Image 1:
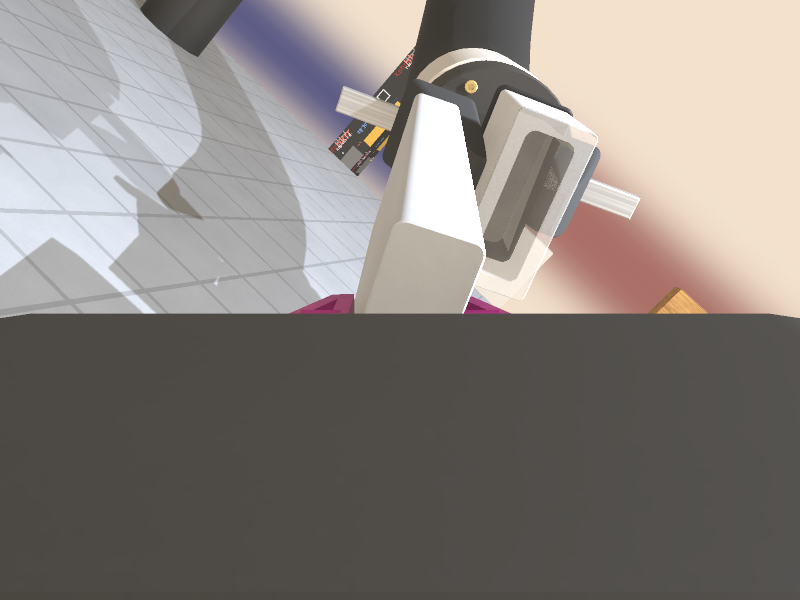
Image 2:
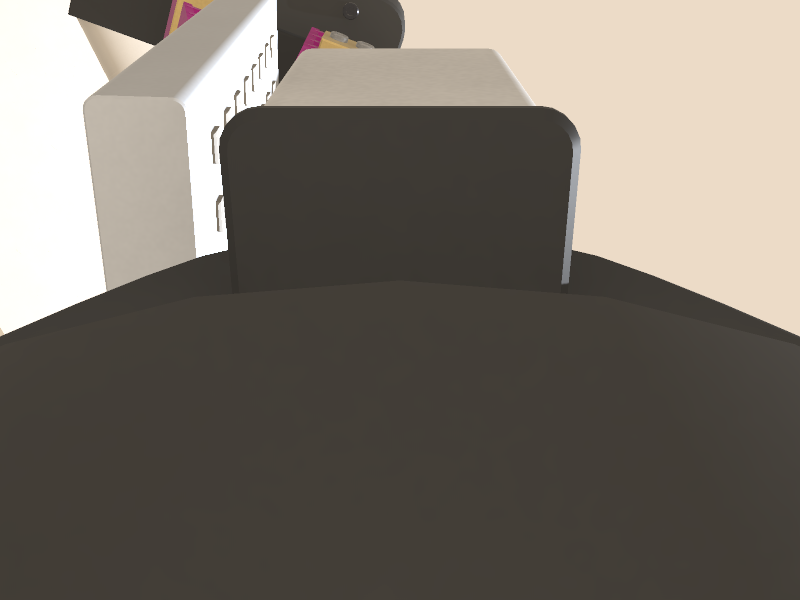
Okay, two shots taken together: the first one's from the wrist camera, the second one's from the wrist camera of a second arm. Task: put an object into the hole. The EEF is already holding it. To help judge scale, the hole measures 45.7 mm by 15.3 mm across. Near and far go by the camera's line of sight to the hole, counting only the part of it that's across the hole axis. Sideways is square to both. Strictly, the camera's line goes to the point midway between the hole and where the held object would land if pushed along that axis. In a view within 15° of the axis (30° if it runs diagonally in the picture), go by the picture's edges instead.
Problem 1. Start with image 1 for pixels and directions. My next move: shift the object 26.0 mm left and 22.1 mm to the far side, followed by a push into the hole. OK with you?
No. That move goes the wrong way. Swing the object's back end 3 deg right, pivoting on its tip. Twist it 2 deg clockwise, as seen from its back end. Shift the object 26.0 mm right and 22.1 mm to the far side. Then slide it straight in.

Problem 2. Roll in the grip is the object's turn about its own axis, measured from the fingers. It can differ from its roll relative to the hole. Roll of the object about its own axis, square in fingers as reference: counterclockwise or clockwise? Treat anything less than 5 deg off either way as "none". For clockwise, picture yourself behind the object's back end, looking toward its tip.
clockwise

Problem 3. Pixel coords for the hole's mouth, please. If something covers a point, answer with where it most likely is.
(521, 209)

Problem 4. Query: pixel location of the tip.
(414, 171)

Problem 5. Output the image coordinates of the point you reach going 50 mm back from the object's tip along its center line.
(408, 224)

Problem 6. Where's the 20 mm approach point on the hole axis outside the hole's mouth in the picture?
(532, 229)

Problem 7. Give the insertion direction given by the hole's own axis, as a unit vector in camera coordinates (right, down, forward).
[0.00, -0.39, 0.92]

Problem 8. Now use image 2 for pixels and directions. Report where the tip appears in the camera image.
(150, 256)

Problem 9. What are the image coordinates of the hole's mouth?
(400, 259)

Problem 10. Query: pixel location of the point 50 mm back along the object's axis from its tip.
(210, 151)

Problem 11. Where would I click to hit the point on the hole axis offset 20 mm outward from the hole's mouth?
(400, 211)

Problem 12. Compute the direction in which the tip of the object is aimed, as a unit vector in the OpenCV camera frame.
[0.04, 0.45, -0.89]

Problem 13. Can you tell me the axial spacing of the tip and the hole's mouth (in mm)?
0.9 mm

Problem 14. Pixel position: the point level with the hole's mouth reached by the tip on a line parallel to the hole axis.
(148, 259)

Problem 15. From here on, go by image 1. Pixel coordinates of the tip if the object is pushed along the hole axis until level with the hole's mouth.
(414, 170)

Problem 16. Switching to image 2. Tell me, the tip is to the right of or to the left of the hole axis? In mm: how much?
left, 31.7 mm

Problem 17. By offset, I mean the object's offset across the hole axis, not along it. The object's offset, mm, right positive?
-31.7 mm
